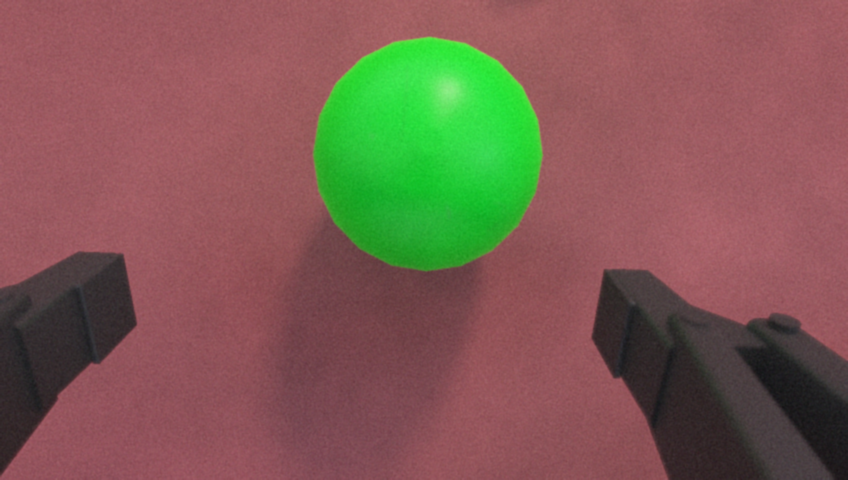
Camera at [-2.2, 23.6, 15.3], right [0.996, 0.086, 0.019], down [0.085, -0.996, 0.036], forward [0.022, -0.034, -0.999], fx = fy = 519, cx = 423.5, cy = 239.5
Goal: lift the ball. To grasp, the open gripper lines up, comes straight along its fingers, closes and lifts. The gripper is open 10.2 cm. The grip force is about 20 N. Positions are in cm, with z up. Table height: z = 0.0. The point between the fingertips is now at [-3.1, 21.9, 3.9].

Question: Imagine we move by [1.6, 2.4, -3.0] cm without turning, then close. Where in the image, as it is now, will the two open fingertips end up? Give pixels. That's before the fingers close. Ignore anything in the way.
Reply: [255, 194] and [624, 207]

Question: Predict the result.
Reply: It's held firmly, and lifts cleanly.
